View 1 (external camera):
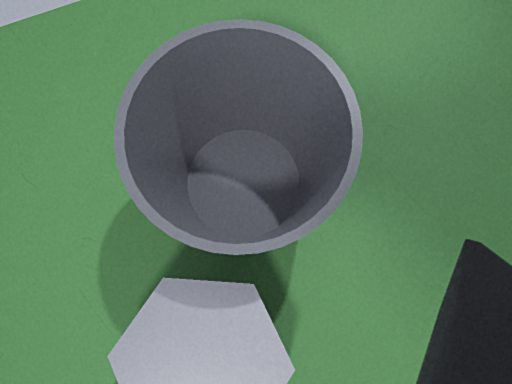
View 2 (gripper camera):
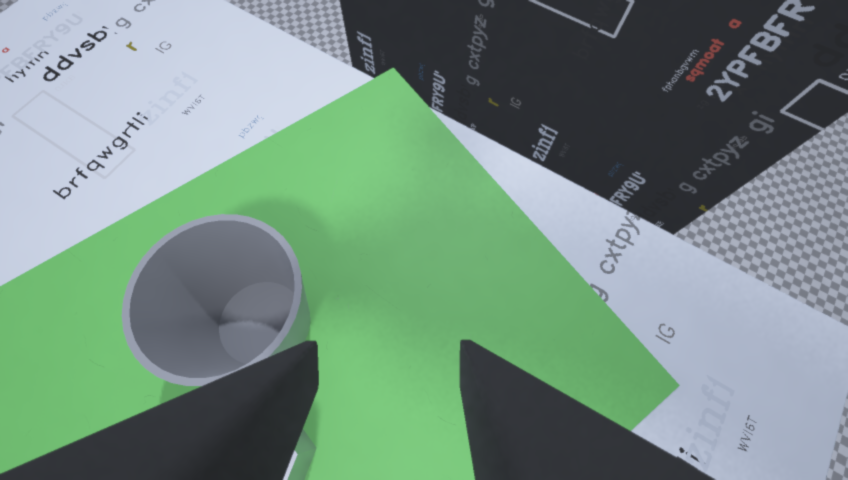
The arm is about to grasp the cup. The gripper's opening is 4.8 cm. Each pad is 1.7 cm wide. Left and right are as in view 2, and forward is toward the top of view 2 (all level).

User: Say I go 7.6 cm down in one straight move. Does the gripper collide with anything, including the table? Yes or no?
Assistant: No
